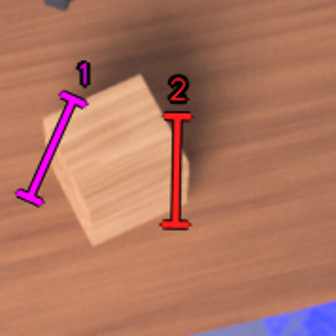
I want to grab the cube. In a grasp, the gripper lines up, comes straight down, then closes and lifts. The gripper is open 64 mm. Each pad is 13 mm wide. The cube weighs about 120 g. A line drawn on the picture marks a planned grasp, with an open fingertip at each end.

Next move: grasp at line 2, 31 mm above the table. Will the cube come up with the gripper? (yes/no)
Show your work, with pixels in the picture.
Open fingertips: [175, 224] and [177, 116]
Way in: clear.
The fingers overlap it by 28 mm from their tips.
They meet a corner or a slope.
That's too steep for friction to hold.
Answer: no
